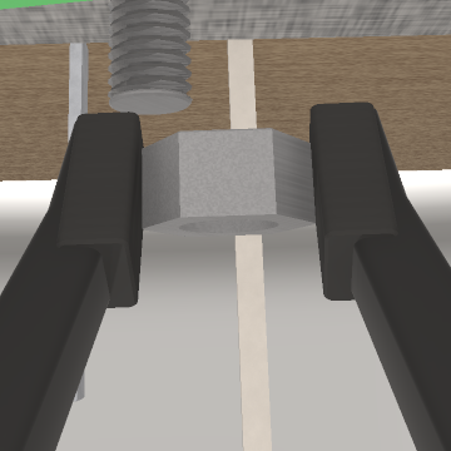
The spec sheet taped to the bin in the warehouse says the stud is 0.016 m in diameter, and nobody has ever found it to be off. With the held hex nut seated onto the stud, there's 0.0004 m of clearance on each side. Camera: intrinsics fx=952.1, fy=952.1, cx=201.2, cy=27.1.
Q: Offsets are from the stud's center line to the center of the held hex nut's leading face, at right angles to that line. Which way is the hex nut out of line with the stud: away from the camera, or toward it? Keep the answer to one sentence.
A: It is out of line toward the camera.
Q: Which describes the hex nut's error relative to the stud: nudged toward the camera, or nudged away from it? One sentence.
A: It's nudged toward the camera.
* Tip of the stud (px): (150, 105)
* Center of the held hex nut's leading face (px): (225, 145)
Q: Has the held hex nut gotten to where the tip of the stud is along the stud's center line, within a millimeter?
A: No
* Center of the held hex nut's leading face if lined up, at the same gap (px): (150, 161)
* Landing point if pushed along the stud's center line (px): (223, 86)
